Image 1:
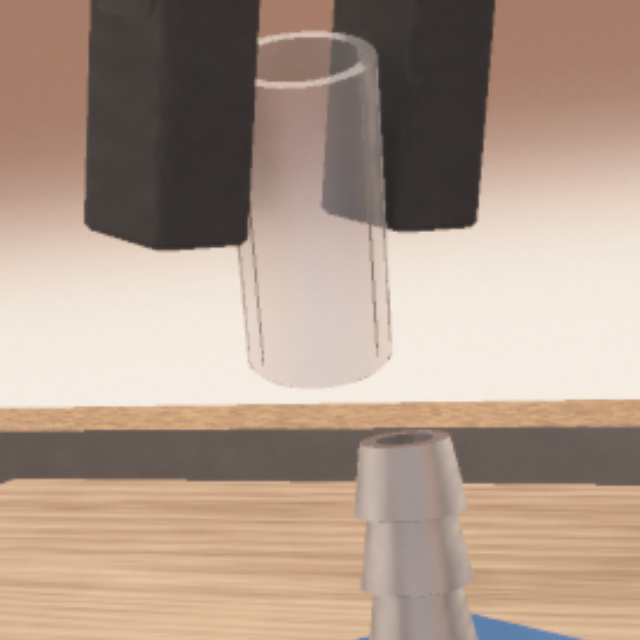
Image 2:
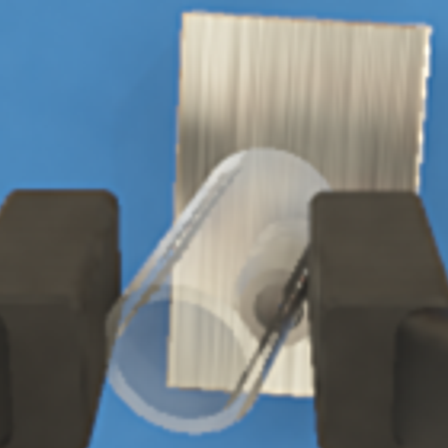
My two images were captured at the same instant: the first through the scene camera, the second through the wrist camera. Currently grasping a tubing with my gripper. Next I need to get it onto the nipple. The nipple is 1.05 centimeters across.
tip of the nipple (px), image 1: (404, 439)
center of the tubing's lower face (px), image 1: (320, 355)
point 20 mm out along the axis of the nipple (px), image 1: (384, 217)
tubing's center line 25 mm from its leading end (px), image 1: (301, 101)
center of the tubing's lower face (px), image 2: (271, 213)
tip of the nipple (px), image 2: (279, 308)
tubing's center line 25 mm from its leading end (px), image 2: (194, 337)
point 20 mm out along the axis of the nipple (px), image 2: (264, 354)
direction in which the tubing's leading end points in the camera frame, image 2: [0.24, -0.45, 0.86]
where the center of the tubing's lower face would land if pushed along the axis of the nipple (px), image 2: (275, 203)
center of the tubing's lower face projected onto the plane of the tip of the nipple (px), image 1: (327, 431)
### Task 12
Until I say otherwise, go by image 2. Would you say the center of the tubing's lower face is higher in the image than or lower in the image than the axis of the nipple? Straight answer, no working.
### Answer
higher
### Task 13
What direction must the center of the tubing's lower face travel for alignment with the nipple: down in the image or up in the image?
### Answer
down
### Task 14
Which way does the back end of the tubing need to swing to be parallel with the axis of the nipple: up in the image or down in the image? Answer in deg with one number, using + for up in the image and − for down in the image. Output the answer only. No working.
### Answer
16
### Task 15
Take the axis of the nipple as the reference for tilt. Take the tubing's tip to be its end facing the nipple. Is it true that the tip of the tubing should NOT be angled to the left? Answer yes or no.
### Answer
no
